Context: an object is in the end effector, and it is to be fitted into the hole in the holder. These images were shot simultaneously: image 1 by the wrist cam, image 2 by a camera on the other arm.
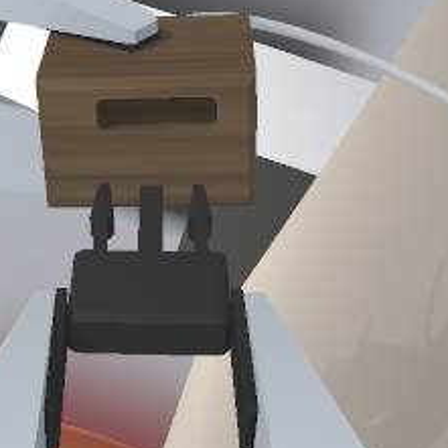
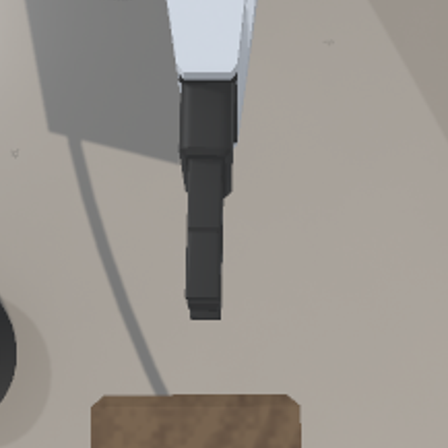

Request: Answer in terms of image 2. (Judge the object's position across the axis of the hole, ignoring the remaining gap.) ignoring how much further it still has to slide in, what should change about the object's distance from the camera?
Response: make it farther
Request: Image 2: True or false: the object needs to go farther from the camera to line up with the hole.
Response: True
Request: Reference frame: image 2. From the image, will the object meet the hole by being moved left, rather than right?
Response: Yes
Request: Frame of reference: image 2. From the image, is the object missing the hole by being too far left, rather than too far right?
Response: No
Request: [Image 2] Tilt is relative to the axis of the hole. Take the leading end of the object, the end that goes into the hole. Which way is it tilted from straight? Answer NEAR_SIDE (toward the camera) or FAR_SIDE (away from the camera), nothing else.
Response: NEAR_SIDE
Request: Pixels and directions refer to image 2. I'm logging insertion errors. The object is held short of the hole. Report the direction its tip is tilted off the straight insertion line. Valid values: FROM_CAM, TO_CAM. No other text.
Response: TO_CAM
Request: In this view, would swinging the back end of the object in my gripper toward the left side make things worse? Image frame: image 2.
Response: No
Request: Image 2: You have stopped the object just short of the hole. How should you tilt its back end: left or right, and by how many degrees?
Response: Left, 2°
